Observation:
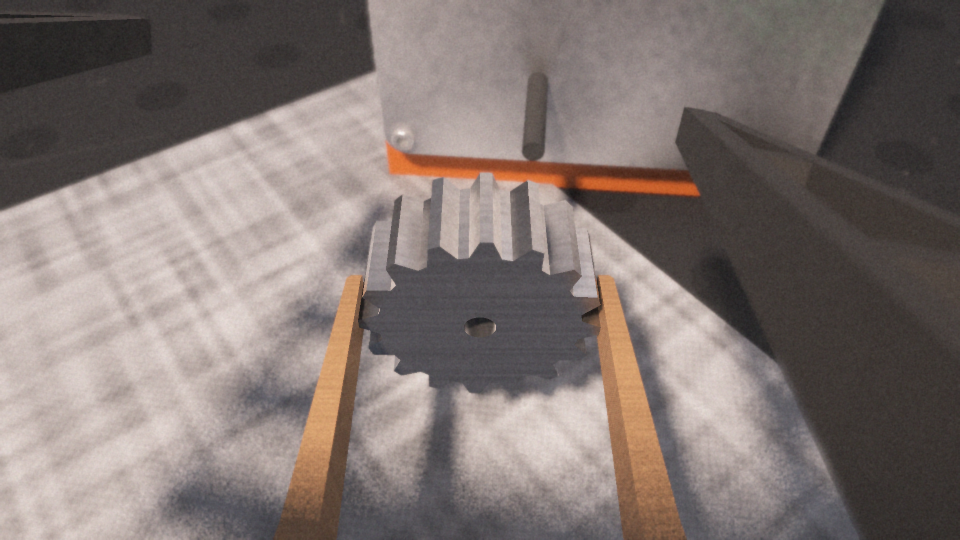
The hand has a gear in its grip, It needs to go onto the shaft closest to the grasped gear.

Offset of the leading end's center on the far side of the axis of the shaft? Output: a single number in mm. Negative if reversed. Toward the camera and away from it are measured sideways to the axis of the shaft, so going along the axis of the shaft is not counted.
-3.3
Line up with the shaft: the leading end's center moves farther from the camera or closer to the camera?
farther
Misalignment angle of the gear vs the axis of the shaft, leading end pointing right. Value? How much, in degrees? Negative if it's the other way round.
-5.4
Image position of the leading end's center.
(479, 258)
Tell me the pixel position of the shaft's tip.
(533, 151)
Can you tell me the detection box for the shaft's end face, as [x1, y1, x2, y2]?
[521, 142, 544, 160]
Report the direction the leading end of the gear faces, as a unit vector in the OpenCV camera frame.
[0.00, -0.74, 0.68]
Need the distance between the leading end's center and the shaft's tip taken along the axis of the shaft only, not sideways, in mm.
37.1 mm
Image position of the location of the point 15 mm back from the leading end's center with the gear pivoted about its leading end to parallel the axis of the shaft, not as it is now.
(471, 323)
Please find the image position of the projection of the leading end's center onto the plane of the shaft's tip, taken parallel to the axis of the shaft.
(495, 135)
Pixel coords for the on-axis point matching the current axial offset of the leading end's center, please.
(524, 275)
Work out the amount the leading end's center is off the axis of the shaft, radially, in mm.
9.1 mm
